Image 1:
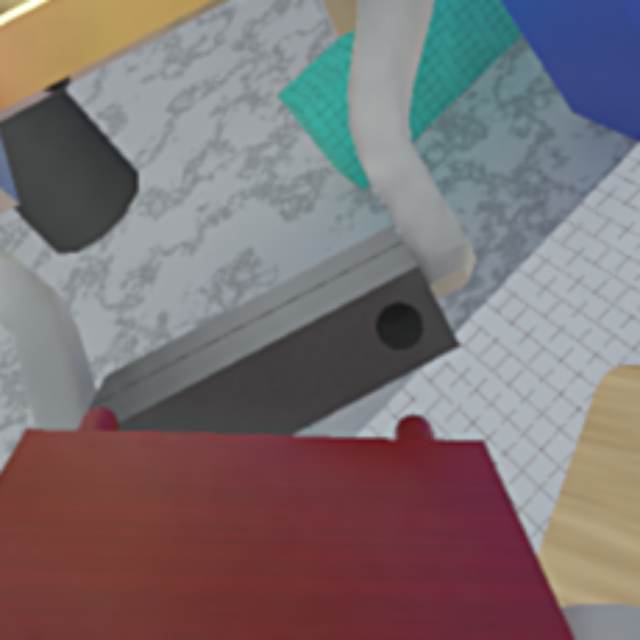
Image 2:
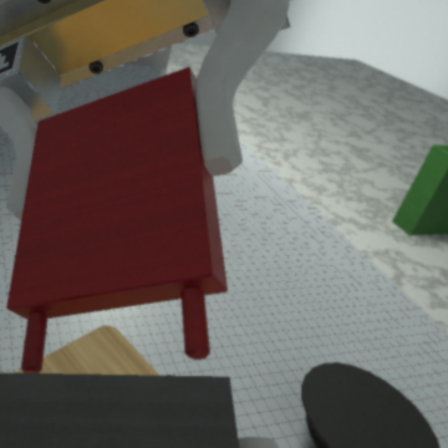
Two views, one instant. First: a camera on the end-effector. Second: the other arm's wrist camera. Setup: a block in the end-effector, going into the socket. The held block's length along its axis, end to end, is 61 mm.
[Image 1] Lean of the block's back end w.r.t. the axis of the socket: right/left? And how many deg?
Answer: Left, 1°

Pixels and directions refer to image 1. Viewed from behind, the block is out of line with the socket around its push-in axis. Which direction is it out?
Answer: Clockwise

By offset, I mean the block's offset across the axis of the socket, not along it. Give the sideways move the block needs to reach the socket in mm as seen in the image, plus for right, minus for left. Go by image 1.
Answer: +0.8 mm

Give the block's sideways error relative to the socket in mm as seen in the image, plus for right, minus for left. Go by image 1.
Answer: -0.8 mm

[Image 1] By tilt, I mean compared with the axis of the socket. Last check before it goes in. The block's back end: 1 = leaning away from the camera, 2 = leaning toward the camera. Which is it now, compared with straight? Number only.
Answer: 1

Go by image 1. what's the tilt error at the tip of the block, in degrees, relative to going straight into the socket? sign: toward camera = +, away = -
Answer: +2°

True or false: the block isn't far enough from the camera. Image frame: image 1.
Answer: False

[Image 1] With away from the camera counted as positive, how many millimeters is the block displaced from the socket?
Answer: 2.1 mm
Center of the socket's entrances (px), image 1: [265, 397]
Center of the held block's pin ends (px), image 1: [256, 427]
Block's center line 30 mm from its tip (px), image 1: [245, 596]
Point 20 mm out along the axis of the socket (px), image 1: [263, 479]
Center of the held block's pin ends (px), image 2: [107, 365]
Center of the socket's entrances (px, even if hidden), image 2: [96, 380]
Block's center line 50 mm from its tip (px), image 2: [114, 139]
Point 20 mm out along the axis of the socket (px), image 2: [98, 264]
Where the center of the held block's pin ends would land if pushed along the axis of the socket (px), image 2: [107, 382]
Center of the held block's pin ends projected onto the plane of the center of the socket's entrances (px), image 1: [256, 418]
